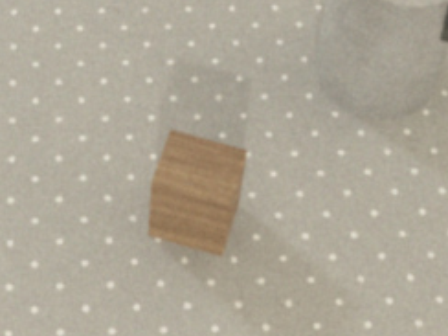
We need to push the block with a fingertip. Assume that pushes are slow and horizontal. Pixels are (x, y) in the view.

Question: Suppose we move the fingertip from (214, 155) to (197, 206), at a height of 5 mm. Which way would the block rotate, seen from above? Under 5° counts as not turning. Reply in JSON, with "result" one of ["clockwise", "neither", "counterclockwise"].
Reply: {"result": "neither"}
